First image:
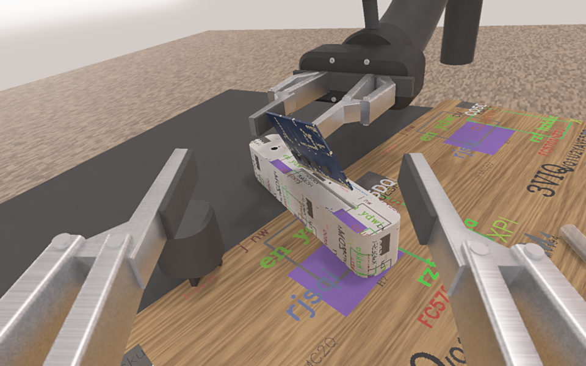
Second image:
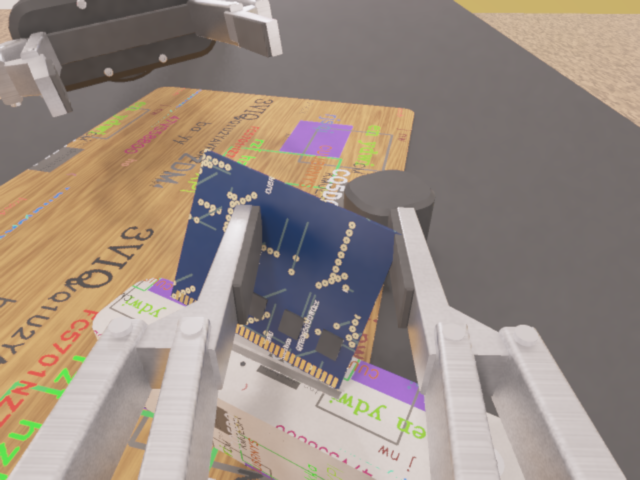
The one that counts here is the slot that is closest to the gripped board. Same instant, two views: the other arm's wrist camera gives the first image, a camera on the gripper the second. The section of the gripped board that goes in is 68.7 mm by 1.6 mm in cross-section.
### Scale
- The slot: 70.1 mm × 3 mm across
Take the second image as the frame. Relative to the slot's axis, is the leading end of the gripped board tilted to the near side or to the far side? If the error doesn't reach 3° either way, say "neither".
near side
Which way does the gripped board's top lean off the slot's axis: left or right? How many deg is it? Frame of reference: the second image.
right, 21°
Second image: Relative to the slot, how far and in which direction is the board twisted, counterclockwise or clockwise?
It's twisted 2° counterclockwise.
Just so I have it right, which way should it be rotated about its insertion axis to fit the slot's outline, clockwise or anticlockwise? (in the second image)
Clockwise
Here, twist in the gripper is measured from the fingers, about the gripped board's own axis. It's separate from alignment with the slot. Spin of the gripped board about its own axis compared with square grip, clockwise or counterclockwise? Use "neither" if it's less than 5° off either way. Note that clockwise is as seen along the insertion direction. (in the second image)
clockwise
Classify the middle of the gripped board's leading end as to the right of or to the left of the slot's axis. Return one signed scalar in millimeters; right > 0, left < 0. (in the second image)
0
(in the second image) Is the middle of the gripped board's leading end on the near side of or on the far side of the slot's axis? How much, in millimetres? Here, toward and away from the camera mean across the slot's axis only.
near side, 1 mm
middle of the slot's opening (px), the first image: (324, 185)
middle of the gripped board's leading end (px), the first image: (323, 176)
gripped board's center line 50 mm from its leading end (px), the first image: (291, 124)
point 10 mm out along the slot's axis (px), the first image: (324, 174)
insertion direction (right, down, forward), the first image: [0.10, 0.84, 0.53]
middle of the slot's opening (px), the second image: (251, 354)
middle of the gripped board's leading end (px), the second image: (250, 340)
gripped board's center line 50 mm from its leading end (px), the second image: (292, 207)
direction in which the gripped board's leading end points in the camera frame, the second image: [-0.31, 0.89, 0.34]
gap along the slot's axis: 8 mm
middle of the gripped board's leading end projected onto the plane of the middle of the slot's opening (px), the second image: (252, 355)
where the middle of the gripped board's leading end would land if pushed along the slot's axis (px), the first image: (324, 185)
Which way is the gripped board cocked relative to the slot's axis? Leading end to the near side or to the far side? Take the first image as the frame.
far side
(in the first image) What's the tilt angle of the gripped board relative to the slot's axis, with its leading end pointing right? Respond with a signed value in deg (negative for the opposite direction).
+23
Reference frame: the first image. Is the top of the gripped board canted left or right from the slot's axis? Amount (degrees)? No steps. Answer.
left, 23°
